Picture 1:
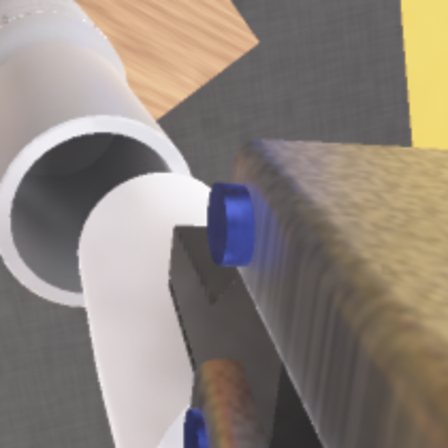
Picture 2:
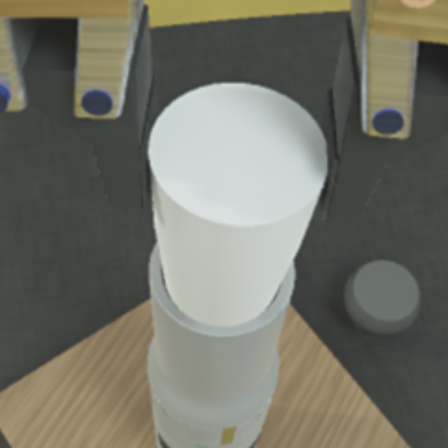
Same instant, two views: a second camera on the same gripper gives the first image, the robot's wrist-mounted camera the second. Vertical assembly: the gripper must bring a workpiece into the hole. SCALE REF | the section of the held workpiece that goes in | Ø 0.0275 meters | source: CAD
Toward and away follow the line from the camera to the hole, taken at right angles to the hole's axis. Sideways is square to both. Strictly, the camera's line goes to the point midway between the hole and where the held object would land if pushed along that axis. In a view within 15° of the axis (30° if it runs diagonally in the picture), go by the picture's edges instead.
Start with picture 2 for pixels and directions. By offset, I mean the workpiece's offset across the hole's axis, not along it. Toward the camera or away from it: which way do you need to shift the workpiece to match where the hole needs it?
Away
